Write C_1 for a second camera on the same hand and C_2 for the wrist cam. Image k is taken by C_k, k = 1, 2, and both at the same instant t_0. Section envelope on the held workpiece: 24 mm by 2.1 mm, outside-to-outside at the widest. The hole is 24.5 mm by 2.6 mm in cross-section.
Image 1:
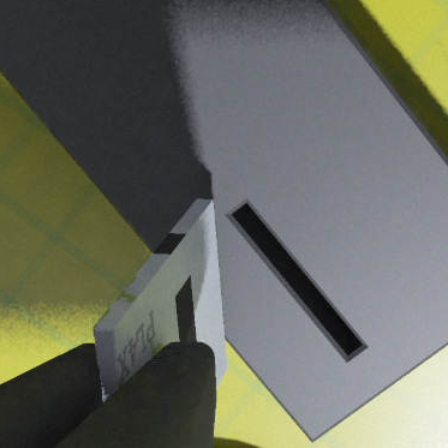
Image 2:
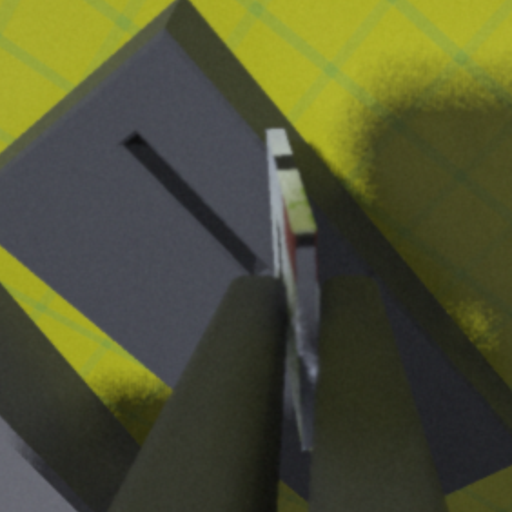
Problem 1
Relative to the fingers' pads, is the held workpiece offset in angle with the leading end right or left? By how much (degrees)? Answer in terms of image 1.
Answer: right, 9°
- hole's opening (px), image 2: (198, 212)
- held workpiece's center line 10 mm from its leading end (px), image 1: (187, 324)
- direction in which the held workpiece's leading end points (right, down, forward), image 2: [-0.15, -0.51, 0.85]
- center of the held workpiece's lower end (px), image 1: (213, 285)
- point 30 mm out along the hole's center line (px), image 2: (156, 361)

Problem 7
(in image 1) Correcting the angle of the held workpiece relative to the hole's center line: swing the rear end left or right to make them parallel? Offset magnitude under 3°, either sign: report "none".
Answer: right

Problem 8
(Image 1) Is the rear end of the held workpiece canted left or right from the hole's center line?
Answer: left
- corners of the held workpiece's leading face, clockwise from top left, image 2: (266, 129), (283, 128), (292, 304), (277, 306)
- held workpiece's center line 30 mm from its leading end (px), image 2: (306, 339)

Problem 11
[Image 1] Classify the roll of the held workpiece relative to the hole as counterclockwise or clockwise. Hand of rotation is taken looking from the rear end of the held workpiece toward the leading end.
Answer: clockwise

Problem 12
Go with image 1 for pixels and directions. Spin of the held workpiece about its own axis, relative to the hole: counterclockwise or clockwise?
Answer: clockwise
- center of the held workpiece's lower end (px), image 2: (280, 222)
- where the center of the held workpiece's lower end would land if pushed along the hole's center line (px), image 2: (281, 214)
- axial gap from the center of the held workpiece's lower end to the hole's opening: 2 mm

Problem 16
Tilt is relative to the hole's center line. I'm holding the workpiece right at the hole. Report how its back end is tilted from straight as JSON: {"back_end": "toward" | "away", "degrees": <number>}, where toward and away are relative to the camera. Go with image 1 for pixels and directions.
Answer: {"back_end": "away", "degrees": 11}
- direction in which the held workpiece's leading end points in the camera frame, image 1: [0.16, -0.32, 0.94]
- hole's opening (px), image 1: (297, 281)
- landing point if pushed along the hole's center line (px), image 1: (215, 279)

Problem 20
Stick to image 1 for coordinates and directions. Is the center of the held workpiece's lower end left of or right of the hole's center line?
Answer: left

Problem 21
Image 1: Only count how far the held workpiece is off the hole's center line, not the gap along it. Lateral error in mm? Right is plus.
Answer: -10 mm
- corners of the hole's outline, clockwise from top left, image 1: (230, 215), (246, 203), (362, 346), (347, 357)
